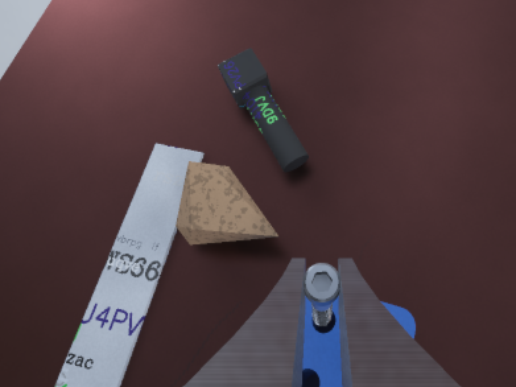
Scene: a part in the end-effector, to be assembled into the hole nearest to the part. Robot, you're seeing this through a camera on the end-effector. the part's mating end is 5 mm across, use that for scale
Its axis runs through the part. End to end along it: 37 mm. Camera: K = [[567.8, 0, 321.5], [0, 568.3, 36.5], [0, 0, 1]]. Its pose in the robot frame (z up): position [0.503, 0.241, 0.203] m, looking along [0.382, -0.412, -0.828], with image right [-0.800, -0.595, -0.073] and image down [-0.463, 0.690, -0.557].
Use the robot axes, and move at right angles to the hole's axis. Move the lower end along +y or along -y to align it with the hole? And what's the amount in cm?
0.00 cm
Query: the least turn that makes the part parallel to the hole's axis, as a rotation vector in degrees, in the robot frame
[-4, 2, 0]
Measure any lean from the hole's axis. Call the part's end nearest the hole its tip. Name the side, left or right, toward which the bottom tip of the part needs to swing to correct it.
right
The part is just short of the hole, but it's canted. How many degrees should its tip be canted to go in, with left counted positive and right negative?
-4°
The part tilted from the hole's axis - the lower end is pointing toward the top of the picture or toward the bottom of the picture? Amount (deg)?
down, 2°
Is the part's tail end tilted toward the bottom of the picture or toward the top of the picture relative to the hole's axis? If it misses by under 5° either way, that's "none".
none
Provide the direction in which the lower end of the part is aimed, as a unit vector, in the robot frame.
[0.04, 0.07, -1.00]
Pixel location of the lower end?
(322, 316)
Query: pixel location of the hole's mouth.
(323, 319)
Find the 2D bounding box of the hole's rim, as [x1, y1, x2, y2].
[311, 306, 335, 333]
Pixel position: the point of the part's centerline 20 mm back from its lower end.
(322, 299)
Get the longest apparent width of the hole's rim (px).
27 px
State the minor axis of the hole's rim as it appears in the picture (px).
24 px
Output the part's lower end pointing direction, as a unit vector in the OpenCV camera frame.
[0.00, 0.59, 0.81]
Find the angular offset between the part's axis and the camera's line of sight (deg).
10°
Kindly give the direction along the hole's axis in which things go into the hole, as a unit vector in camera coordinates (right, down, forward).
[0.07, 0.56, 0.83]
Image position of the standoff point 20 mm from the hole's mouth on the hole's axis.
(317, 307)
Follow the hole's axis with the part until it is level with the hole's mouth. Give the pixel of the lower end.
(323, 319)
